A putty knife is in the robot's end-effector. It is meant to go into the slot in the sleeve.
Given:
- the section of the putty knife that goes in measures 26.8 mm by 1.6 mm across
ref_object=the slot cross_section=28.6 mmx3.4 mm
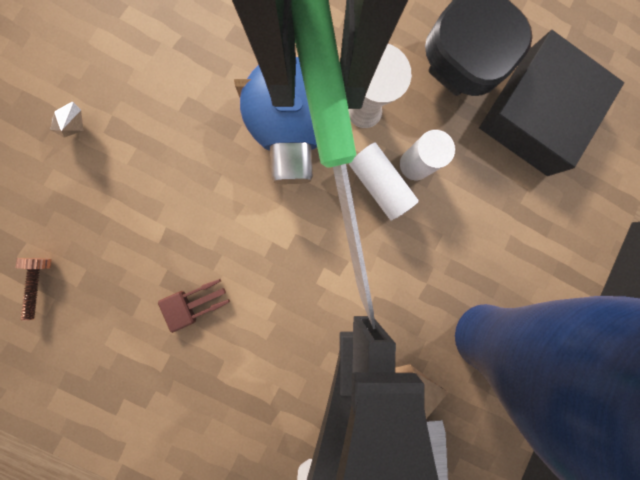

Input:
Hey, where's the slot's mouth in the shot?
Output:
(371, 326)
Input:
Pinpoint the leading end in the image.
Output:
(367, 312)
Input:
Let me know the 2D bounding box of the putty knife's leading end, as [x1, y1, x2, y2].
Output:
[360, 299, 375, 328]
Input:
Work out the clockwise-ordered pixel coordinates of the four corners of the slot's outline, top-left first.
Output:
(360, 317), (368, 317), (385, 339), (375, 339)
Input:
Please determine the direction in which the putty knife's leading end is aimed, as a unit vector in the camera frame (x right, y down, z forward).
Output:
[0.22, 0.94, 0.25]
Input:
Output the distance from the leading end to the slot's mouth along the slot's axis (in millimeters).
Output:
3.6 mm
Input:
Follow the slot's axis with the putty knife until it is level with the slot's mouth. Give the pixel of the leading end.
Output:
(367, 321)
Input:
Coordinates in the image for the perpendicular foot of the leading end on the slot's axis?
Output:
(371, 317)
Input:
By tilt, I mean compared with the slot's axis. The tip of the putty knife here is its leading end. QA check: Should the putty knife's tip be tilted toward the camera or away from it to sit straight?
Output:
The tip should be tilted 19° toward the camera.
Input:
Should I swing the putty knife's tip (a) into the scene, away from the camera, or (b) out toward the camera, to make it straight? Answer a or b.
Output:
b
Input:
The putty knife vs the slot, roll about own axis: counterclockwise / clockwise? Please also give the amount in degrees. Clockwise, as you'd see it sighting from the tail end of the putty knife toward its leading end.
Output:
0 degrees
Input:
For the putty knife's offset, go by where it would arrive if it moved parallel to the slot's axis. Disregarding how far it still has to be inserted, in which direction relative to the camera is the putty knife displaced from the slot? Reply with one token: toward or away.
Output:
away
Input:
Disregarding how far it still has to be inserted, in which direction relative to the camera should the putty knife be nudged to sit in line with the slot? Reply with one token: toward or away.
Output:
toward
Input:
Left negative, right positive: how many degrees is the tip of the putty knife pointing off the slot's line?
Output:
10°
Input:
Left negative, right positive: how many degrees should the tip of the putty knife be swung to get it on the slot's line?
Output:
-10°
